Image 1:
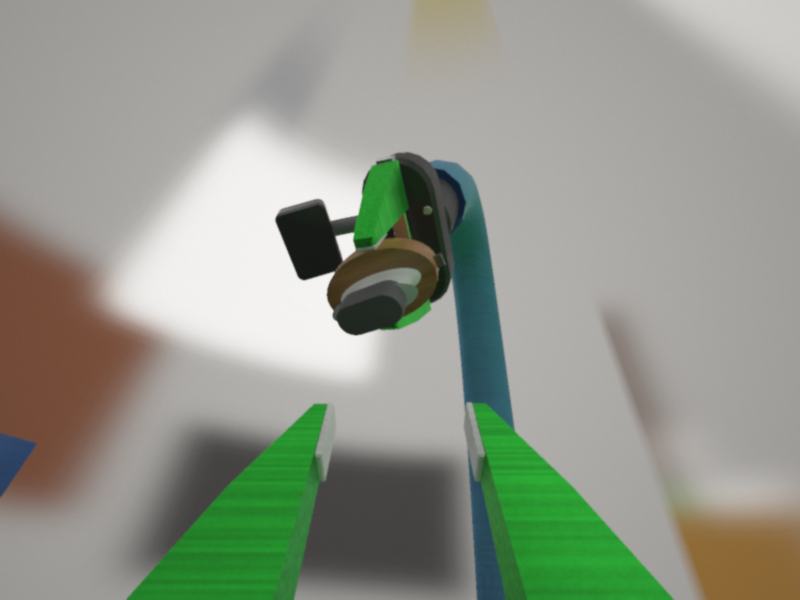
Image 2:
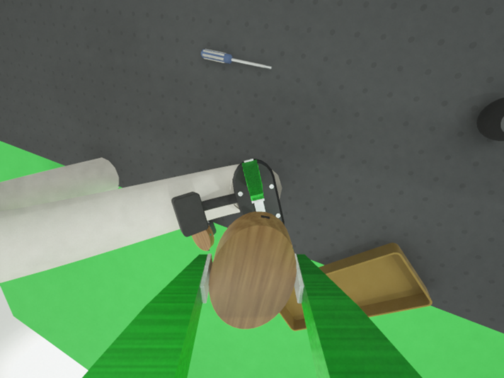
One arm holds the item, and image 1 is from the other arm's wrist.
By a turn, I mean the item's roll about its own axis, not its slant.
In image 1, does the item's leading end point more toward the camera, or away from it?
toward
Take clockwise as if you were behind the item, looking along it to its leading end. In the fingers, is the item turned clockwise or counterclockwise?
clockwise
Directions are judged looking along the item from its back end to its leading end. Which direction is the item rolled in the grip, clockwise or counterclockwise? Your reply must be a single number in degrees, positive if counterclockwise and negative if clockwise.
-12
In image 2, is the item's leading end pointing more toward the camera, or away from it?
away
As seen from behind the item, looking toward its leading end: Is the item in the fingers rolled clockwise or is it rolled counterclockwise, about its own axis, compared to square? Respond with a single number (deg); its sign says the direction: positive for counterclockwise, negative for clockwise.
-12
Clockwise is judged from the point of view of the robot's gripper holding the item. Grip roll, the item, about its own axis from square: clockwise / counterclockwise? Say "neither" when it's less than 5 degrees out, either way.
clockwise
